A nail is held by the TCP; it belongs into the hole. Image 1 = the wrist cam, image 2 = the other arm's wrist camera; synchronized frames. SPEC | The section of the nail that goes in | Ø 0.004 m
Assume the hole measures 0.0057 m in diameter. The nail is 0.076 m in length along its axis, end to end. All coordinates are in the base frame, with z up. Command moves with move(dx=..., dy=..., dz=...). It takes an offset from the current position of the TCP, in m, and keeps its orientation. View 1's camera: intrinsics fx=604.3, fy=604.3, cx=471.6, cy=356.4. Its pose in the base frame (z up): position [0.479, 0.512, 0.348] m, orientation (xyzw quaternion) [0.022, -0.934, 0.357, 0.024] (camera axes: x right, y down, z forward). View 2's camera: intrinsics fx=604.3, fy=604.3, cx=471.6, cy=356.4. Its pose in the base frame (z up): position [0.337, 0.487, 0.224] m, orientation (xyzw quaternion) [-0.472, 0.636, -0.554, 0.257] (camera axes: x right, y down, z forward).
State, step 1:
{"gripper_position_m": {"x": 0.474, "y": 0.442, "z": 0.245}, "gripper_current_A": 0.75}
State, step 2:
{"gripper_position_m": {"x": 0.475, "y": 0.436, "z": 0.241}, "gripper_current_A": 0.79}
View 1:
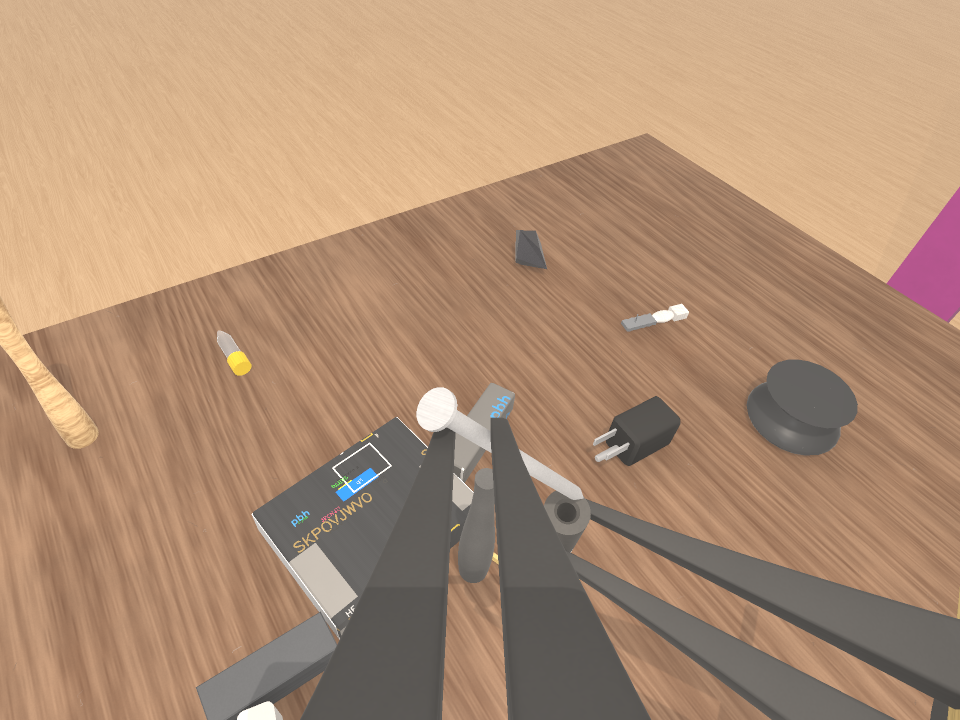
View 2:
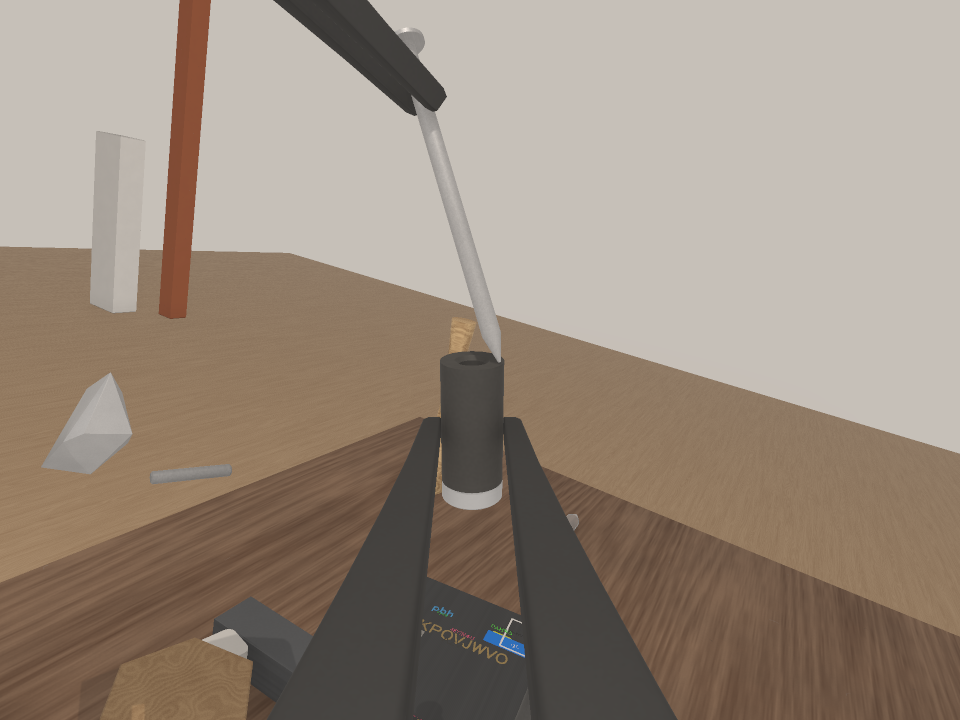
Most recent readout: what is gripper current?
0.79 A

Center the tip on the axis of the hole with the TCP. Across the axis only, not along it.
move(dx=0.005, dy=0.004, dz=-0.001)

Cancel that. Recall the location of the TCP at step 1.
{"x": 0.474, "y": 0.442, "z": 0.245}

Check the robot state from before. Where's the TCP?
{"x": 0.475, "y": 0.436, "z": 0.241}
